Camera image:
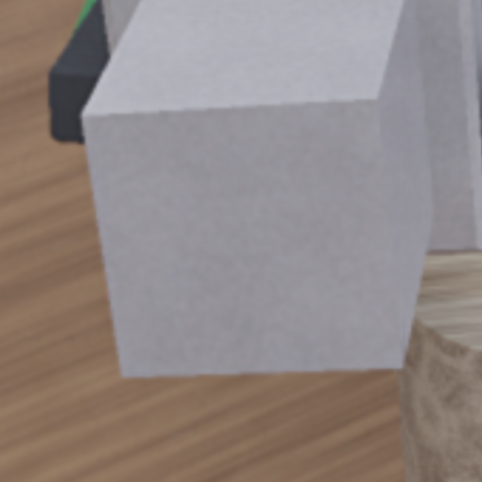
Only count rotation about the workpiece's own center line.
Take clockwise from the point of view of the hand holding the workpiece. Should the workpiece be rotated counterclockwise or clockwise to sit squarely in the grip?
counterclockwise
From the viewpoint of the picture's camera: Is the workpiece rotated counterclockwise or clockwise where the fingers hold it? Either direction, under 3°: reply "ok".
counterclockwise
